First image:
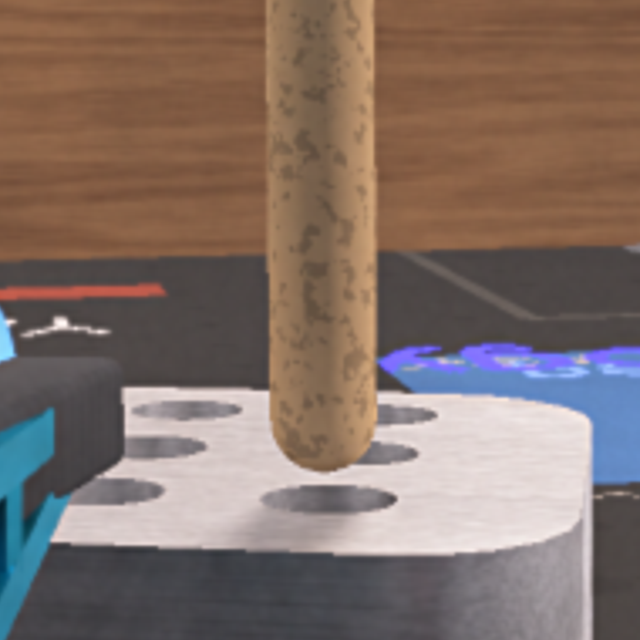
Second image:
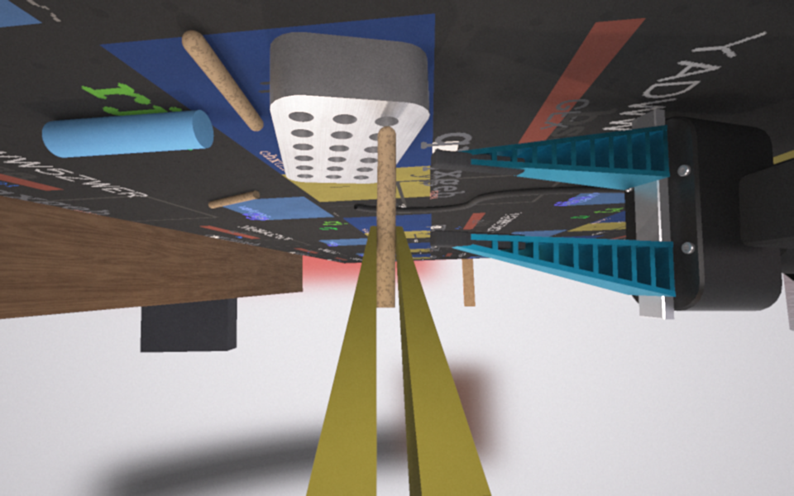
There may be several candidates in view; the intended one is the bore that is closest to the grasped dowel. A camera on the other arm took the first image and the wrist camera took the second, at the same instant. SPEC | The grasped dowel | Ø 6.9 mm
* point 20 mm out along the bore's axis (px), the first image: (326, 192)
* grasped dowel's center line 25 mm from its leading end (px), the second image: (386, 193)
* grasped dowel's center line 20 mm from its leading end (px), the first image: (321, 163)
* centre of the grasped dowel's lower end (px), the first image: (323, 471)
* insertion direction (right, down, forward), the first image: [0.02, 1.00, 0.10]
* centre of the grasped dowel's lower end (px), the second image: (387, 126)
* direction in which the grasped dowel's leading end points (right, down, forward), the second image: [0.01, -1.00, 0.09]
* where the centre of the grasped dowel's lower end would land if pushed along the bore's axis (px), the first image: (323, 499)
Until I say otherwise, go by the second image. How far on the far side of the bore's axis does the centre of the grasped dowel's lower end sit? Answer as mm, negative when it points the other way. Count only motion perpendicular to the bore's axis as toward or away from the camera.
0.3
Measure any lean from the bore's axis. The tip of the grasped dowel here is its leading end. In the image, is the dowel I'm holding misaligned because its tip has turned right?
Yes
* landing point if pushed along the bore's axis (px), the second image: (386, 122)
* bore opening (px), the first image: (329, 498)
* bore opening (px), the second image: (386, 121)
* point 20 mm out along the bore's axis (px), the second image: (388, 174)
